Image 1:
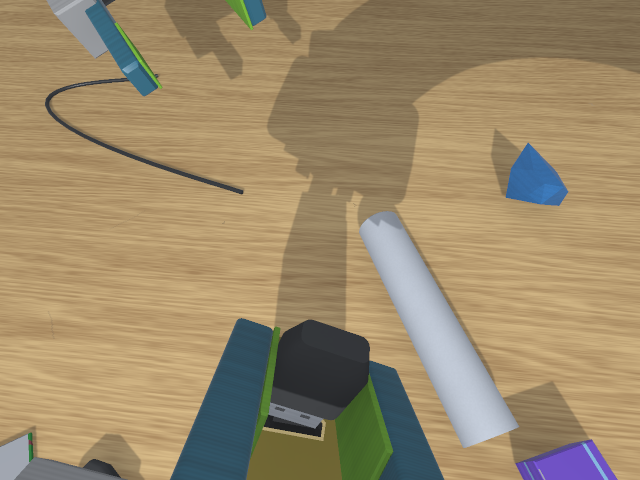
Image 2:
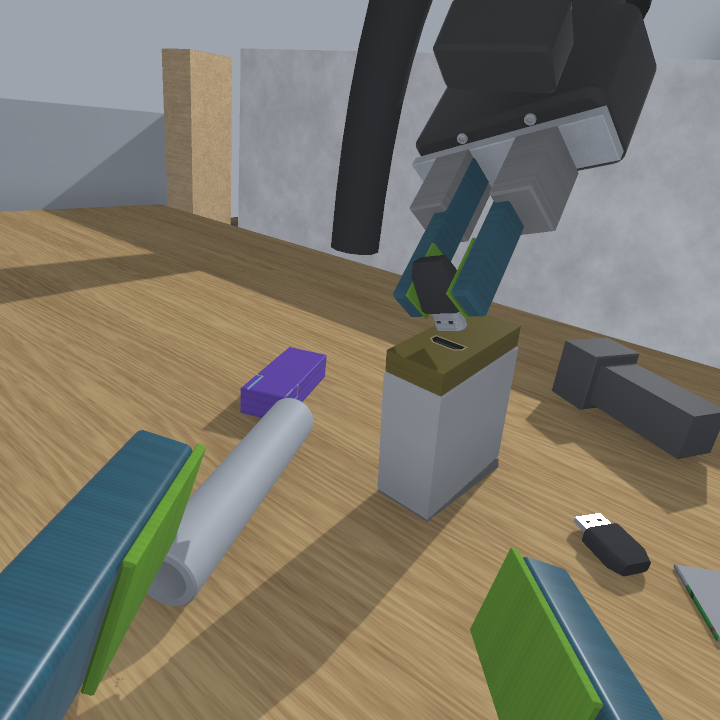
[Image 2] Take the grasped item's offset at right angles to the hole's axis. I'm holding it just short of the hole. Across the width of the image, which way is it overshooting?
To the right.
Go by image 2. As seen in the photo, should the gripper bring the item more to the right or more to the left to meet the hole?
It should bring it more to the left.
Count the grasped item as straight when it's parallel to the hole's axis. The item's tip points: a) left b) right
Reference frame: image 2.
b
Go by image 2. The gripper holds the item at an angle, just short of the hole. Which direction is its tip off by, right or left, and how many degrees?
Right, 21 degrees
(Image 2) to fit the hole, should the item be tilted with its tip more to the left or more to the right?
left
